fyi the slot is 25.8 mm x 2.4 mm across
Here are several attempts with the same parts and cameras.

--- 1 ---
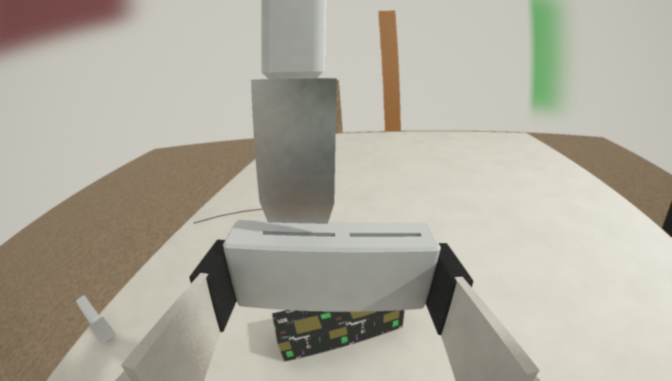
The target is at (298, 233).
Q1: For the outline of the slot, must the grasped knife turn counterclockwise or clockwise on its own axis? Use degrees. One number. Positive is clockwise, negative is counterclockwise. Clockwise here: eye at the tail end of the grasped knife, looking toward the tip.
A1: 0
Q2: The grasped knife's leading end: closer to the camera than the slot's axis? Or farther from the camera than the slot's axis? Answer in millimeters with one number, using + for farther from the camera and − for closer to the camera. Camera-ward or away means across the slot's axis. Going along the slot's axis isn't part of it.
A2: 0.0
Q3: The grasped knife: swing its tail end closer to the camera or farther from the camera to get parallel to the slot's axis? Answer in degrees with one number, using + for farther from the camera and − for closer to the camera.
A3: 0

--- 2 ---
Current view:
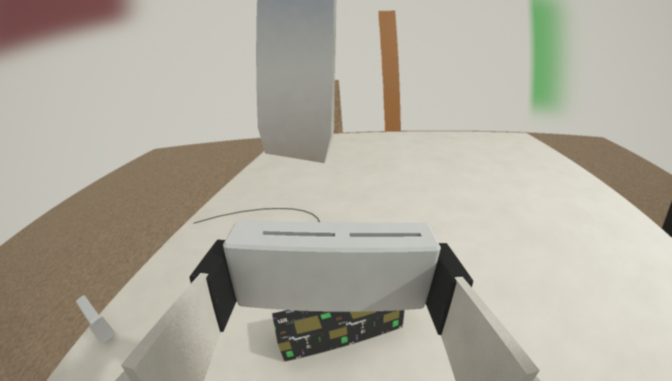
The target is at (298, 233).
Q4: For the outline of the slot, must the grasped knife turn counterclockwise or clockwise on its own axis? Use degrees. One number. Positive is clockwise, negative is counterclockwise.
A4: -27
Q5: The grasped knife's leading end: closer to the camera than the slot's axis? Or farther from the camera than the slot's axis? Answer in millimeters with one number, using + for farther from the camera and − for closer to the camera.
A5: -6.2
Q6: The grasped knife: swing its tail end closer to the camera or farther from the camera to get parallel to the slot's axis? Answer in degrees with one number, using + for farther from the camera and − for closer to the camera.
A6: -2

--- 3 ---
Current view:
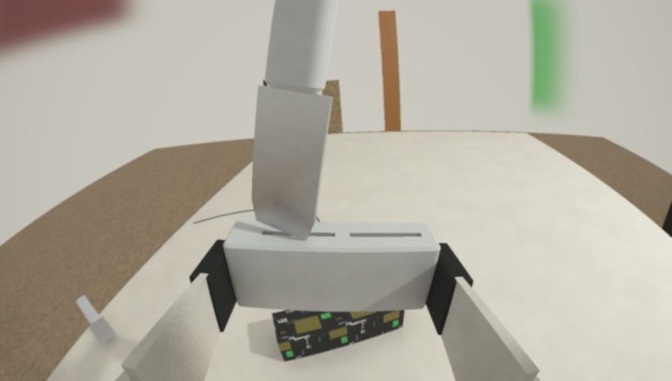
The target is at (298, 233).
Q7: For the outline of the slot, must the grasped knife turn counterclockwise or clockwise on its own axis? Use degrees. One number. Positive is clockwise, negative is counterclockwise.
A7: -24
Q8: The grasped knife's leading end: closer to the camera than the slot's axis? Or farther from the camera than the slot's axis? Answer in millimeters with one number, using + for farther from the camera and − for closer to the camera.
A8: 1.2

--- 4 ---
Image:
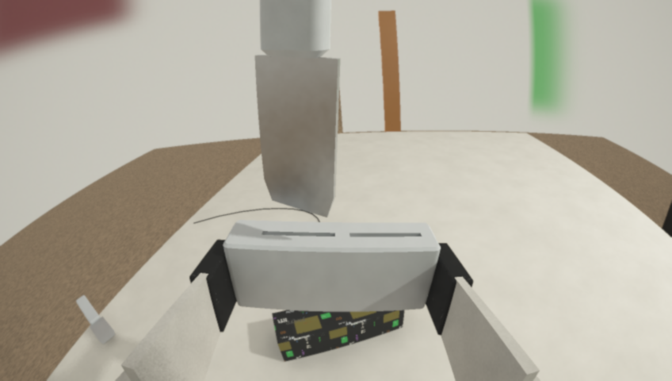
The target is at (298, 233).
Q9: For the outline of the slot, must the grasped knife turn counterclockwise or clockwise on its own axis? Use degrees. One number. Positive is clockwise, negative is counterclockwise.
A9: -24
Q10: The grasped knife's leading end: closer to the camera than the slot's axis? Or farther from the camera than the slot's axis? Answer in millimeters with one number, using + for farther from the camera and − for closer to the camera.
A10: -2.2
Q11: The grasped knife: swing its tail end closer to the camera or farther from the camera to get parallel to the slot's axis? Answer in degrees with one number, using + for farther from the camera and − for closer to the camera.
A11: 8

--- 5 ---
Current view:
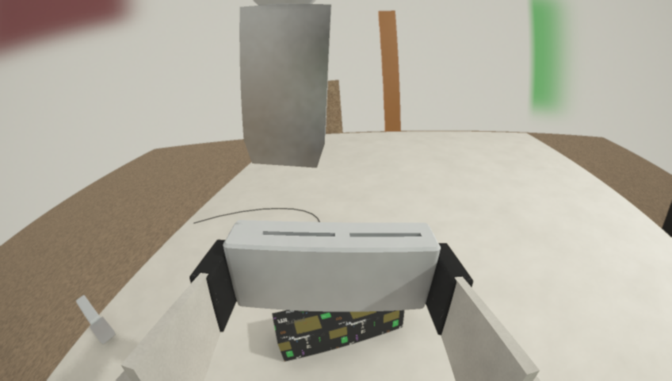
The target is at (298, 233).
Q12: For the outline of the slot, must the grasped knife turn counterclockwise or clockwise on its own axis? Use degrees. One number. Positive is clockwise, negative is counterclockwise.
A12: -4
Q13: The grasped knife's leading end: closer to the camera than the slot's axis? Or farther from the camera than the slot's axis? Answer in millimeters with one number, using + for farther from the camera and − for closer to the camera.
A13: -0.5
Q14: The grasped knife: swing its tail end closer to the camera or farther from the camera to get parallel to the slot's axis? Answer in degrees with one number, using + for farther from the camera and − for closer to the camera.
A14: 5

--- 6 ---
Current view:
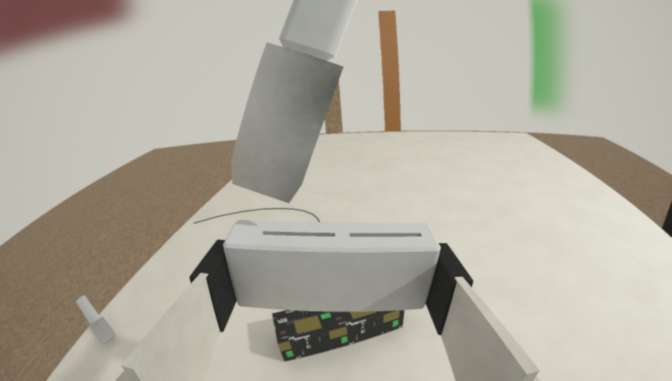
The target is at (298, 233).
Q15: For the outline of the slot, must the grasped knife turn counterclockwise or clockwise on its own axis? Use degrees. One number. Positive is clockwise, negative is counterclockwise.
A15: -1
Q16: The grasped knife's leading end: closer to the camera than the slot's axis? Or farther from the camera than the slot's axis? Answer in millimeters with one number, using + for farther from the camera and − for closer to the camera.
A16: 4.4
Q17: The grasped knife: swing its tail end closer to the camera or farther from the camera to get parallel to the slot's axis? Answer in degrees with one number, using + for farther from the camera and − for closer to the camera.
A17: -1

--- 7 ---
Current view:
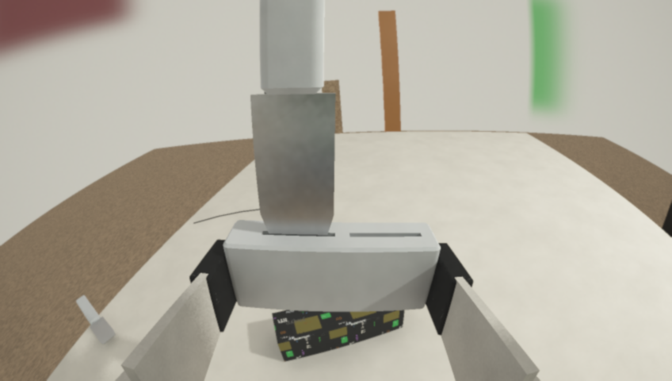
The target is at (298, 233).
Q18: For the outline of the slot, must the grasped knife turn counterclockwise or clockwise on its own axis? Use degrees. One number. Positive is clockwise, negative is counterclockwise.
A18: 0
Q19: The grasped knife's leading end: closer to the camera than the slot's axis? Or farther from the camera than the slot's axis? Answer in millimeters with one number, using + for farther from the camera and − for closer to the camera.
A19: -0.2
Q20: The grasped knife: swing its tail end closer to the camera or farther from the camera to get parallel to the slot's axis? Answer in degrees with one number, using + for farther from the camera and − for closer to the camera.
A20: 0
